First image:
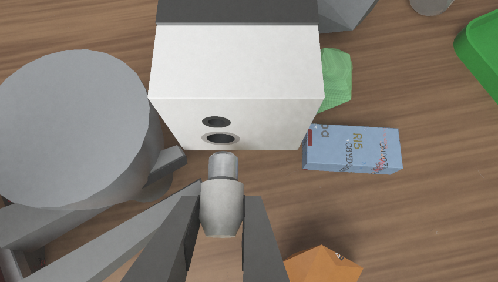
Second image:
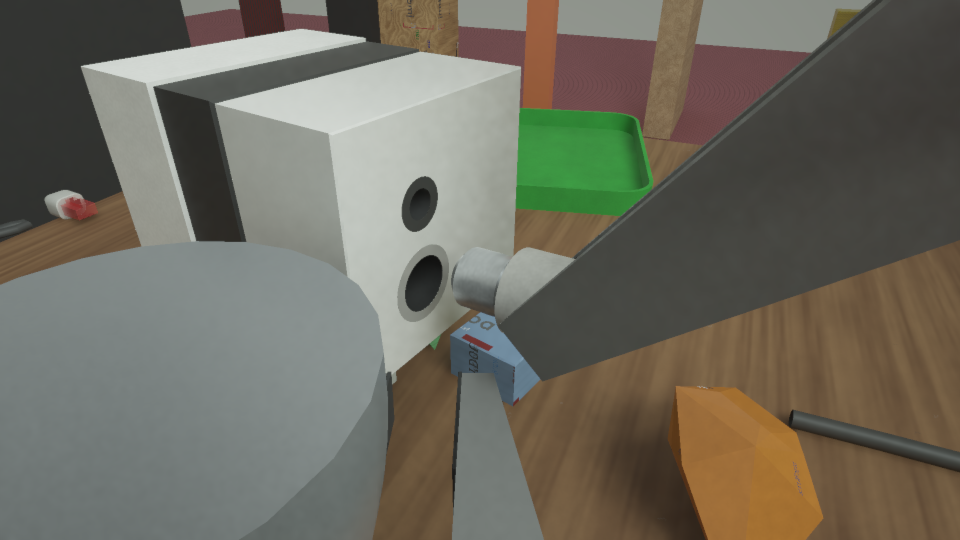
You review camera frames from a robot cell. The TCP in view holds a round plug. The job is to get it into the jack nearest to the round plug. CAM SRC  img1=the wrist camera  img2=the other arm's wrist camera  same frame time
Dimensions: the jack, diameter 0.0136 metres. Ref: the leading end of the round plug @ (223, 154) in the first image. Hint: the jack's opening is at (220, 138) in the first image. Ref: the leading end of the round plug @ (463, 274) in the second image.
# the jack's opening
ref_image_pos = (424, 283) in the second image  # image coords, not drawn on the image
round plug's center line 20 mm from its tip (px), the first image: (222, 198)
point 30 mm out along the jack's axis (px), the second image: (540, 329)
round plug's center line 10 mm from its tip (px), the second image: (502, 286)
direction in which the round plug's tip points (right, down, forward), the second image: [-0.82, -0.24, 0.51]
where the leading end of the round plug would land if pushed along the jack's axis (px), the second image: (429, 262)
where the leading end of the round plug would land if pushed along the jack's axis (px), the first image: (224, 135)
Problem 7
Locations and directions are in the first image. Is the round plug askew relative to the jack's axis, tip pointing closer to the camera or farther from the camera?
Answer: farther
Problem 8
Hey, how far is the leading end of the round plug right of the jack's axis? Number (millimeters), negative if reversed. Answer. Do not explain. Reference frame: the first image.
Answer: 1.7
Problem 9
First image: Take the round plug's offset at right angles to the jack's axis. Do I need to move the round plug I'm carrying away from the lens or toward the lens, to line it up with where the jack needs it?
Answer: I need to move it away from the lens.
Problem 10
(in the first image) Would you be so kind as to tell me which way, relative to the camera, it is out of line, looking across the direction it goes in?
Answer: Toward the camera
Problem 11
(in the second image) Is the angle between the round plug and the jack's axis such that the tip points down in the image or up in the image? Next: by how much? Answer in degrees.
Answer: 2.8 degrees down
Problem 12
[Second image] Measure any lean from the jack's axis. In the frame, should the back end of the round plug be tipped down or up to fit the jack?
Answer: down
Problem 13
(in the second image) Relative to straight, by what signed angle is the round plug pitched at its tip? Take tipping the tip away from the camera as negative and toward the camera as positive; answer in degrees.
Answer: -2.6°
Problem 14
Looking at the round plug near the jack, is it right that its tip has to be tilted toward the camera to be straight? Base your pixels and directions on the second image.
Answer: Yes
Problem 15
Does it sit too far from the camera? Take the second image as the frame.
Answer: No.
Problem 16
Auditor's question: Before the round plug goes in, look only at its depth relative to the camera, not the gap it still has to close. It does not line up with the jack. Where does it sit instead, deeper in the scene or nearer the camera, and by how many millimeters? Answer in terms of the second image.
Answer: Nearer the camera, 1.2 mm
